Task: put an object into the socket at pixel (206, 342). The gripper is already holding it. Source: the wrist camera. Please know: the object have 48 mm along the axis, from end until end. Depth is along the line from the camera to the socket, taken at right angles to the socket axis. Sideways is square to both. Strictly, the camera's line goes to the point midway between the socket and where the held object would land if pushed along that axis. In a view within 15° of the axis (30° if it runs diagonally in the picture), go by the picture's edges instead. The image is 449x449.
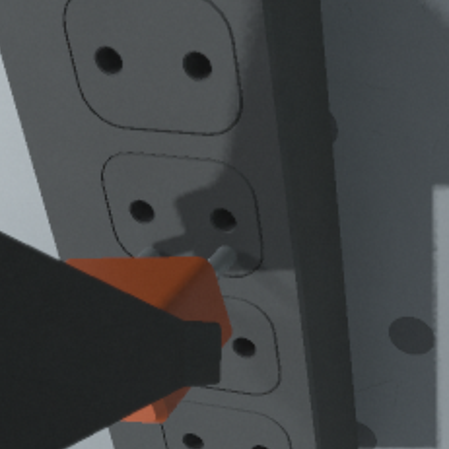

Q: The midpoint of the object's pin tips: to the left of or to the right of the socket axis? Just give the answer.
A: left
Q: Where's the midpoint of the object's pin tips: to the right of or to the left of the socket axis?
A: left
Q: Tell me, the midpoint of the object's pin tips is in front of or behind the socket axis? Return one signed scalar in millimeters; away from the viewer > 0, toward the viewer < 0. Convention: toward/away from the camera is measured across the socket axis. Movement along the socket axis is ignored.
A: -21.1
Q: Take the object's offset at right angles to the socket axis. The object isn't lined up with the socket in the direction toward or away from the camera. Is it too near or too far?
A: Too near
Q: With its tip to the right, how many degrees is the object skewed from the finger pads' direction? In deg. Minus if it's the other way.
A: 2
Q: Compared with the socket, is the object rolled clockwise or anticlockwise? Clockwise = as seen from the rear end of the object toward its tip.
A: anticlockwise
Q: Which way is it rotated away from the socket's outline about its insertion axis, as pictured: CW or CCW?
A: CCW
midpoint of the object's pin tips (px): [189, 254]
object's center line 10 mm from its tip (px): [168, 277]
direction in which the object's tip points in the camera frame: [0.34, -0.55, 0.77]
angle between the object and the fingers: 34°
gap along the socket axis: 1.6 mm
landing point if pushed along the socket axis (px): [192, 250]
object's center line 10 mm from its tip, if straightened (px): [170, 279]
